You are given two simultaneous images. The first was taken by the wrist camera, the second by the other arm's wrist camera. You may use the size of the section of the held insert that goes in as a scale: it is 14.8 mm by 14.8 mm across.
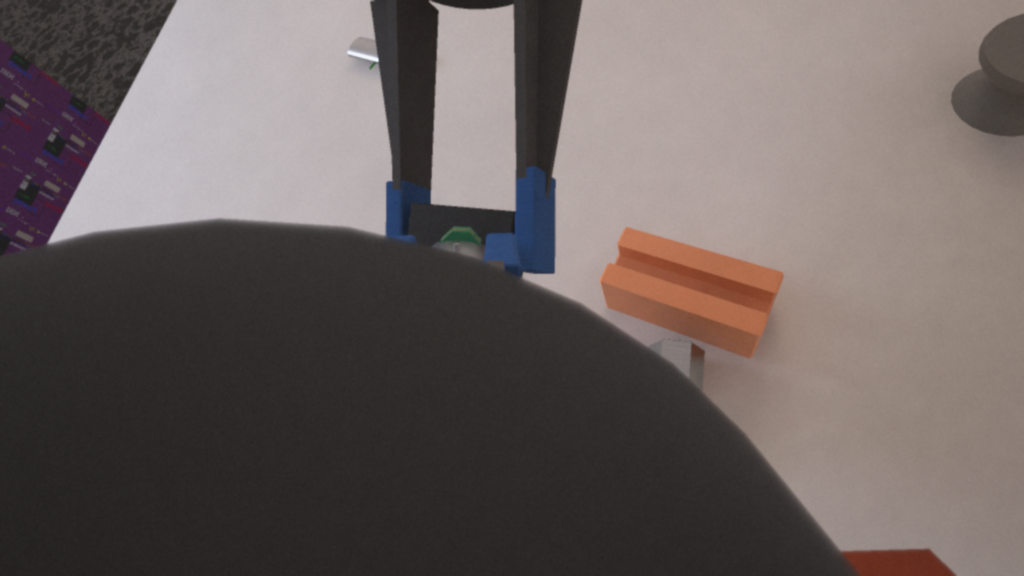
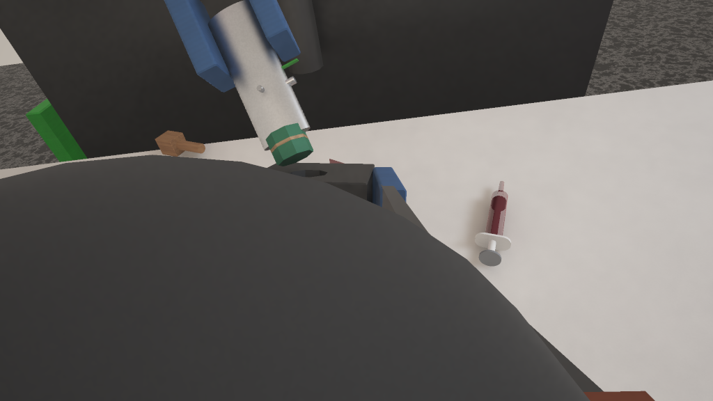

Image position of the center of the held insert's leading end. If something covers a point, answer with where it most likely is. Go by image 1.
(461, 245)

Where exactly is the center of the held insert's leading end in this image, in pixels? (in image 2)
(295, 158)

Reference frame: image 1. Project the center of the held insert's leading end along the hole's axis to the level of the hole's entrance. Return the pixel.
(469, 246)

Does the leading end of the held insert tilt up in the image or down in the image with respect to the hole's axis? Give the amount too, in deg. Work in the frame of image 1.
up, 12.6°

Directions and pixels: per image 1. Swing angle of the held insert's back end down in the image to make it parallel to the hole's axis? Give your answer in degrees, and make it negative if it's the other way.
-12.6

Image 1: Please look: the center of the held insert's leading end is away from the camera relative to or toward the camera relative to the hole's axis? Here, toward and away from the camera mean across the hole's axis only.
toward

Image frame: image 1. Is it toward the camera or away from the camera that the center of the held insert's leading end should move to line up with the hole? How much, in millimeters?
away, 4.5 mm

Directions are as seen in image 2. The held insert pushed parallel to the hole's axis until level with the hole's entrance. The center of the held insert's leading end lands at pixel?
(296, 173)

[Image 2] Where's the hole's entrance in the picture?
(308, 173)

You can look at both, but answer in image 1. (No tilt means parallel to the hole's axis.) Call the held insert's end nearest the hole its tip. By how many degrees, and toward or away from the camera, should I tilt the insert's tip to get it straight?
27.7 degrees, toward the camera.

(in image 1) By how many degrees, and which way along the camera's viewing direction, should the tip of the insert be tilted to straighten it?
27.7° toward the camera

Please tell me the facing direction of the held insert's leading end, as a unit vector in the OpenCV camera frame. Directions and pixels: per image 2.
[0.42, 0.91, -0.05]

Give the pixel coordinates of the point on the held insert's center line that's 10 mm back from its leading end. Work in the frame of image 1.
(460, 251)

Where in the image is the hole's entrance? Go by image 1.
(459, 248)

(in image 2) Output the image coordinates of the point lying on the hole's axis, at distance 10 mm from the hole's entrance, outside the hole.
(307, 148)

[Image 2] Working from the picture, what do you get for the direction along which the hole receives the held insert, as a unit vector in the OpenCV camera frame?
[0.00, 0.96, 0.27]
